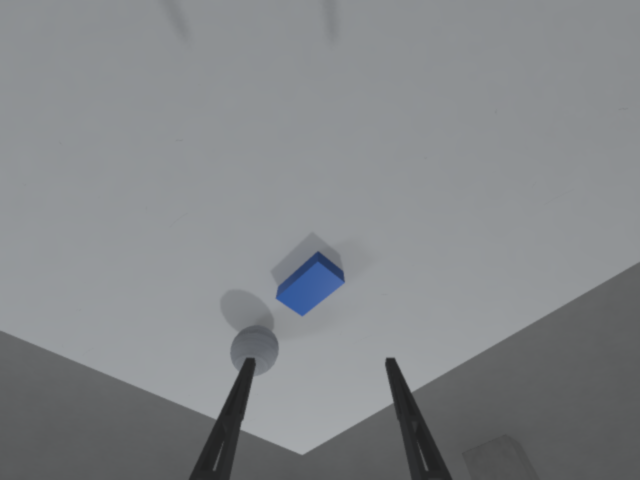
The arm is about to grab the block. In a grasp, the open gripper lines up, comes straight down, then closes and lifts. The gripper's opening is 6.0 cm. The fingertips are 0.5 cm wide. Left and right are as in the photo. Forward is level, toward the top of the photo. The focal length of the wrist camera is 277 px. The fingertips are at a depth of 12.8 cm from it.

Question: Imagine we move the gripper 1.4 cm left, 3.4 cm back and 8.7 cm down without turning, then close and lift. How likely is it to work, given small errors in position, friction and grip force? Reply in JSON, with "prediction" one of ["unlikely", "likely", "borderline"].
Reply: {"prediction": "likely"}

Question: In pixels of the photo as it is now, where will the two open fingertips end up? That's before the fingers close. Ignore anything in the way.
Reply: [265, 293] and [340, 292]
